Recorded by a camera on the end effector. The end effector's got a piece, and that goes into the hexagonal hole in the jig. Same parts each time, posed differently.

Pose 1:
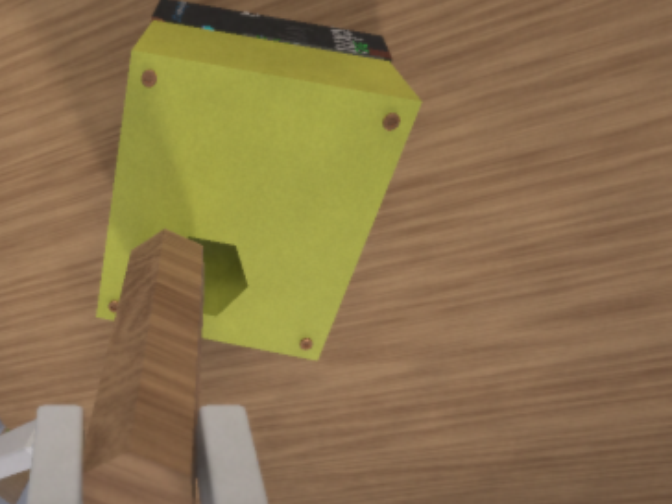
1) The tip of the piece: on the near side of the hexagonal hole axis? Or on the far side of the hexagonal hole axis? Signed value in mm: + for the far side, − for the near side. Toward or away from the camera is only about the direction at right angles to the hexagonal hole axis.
-4.7

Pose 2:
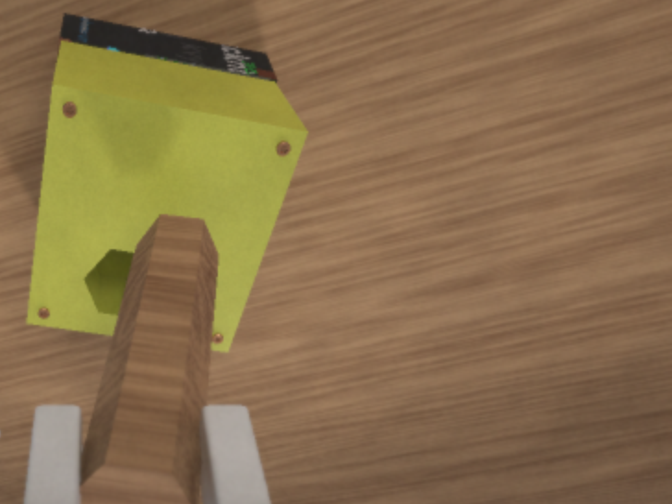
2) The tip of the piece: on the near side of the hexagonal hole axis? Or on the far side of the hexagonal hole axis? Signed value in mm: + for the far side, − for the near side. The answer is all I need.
-20.8

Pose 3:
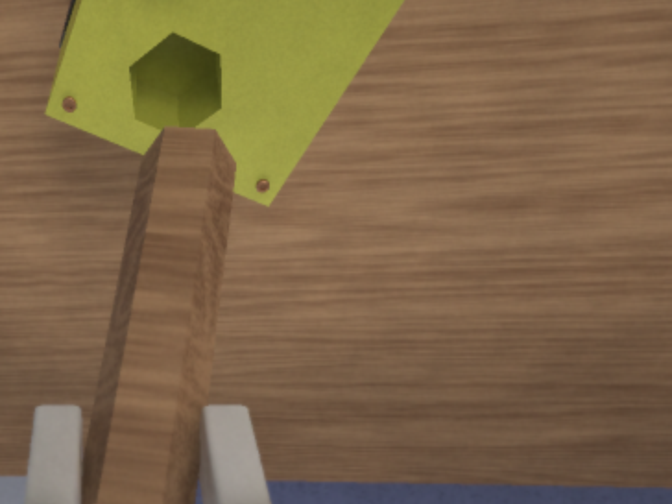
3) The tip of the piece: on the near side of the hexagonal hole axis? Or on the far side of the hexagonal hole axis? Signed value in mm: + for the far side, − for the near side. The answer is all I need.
6.6

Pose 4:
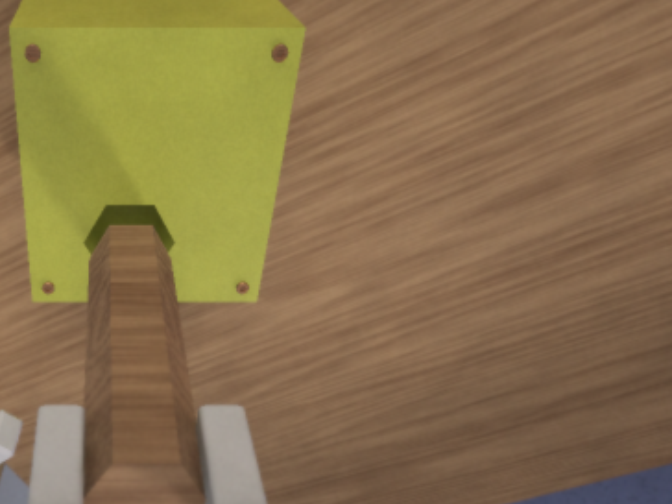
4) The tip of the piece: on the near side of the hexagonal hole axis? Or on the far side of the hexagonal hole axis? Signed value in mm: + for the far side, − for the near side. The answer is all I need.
0.0
